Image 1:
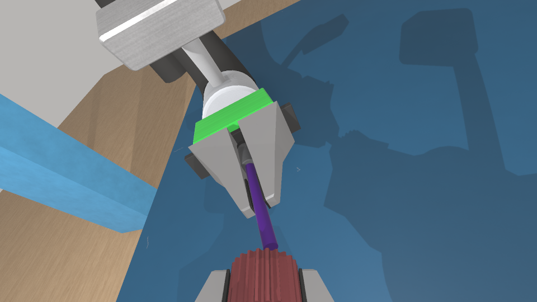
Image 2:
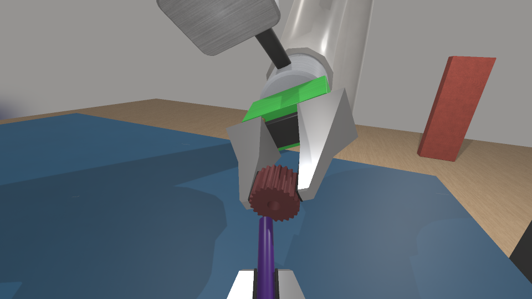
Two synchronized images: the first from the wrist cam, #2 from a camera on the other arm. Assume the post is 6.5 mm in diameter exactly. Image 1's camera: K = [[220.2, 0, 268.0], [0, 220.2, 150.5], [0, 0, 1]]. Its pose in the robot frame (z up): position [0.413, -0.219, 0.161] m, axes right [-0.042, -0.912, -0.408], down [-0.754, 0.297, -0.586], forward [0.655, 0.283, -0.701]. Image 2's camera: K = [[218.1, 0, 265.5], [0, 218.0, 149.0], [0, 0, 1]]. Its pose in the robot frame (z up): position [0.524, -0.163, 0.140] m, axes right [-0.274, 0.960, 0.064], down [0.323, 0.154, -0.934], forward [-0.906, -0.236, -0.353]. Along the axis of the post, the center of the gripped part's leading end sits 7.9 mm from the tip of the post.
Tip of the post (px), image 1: (270, 247)
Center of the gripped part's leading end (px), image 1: (264, 267)
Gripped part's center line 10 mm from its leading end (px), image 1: (264, 296)
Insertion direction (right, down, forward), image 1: [-0.22, -0.51, 0.83]
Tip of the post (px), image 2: (265, 221)
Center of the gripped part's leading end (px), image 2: (273, 205)
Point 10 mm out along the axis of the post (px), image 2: (265, 205)
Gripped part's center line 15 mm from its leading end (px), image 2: (278, 184)
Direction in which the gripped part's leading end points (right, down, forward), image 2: [-0.19, 0.58, -0.79]
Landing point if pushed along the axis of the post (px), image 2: (274, 218)
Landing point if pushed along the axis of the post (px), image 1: (260, 249)

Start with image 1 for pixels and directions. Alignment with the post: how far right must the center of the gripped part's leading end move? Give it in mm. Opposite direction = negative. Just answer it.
4

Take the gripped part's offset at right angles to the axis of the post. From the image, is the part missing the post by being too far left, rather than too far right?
Yes

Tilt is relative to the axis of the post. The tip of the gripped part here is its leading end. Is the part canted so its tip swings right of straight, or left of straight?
Right

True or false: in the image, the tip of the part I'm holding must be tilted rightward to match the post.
False

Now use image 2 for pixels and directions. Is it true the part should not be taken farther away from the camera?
No

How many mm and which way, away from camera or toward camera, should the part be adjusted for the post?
2 mm away from the camera.

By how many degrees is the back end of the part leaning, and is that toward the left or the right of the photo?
11°, toward the right.
